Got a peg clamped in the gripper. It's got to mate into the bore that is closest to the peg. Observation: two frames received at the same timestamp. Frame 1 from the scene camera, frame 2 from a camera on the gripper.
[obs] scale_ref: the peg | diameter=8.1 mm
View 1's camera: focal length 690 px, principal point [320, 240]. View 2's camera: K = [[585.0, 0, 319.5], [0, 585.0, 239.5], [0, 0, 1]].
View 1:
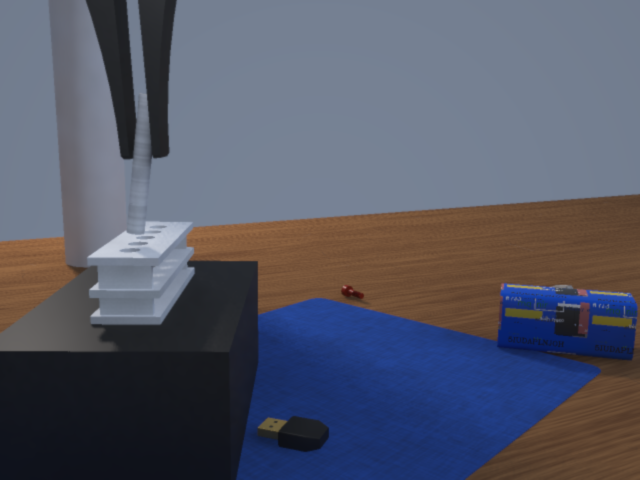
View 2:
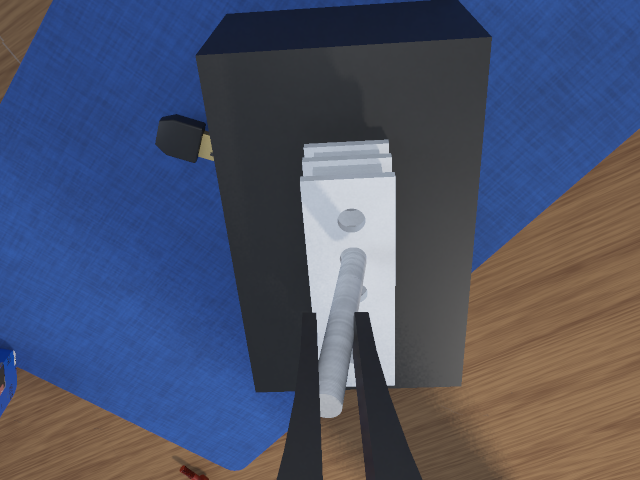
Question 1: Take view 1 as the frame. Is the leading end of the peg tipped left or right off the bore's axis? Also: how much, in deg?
left, 7°
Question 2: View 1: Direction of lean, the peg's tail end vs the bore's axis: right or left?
right
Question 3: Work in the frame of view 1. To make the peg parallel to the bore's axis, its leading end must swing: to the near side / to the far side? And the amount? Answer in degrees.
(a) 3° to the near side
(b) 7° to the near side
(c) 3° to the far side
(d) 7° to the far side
a
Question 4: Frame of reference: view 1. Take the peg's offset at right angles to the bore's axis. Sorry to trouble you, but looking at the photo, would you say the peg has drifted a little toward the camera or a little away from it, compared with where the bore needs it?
toward
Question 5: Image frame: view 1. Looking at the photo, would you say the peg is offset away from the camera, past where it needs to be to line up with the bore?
No
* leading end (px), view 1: [135, 232]
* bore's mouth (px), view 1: [138, 243]
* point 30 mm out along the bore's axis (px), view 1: [135, 179]
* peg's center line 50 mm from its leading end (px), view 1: [145, 123]
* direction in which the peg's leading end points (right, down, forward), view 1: [-0.15, 0.97, 0.21]
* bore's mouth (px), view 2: [353, 258]
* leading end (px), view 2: [354, 261]
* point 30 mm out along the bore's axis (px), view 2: [355, 315]
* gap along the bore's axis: 0.57 cm
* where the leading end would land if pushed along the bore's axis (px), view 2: [353, 251]
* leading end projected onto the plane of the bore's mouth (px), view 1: [135, 244]
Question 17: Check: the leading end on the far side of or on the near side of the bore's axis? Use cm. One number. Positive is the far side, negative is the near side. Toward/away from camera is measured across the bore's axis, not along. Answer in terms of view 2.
-0.28
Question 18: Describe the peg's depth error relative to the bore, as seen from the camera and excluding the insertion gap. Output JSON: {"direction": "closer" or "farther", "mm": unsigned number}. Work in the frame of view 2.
{"direction": "closer", "mm": 2.8}
